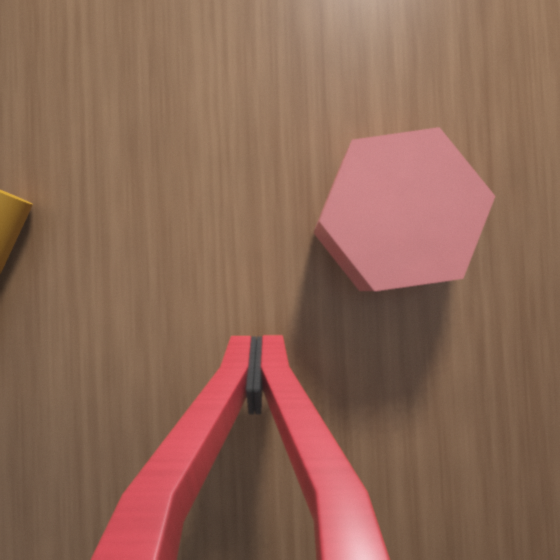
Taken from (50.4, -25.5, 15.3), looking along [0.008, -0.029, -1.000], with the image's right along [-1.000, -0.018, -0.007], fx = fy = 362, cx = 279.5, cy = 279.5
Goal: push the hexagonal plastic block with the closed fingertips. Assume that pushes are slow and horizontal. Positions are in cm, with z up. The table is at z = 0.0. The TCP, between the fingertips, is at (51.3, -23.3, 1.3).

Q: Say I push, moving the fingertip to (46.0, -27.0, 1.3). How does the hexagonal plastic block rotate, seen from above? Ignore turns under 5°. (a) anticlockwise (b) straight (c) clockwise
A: a

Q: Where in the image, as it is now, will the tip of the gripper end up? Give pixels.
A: (398, 253)

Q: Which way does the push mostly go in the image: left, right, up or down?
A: right

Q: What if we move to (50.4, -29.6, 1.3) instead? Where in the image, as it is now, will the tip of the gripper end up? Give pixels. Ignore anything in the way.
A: (285, 187)

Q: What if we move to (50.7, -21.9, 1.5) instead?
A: (273, 386)

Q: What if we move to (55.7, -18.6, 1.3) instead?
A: (142, 468)
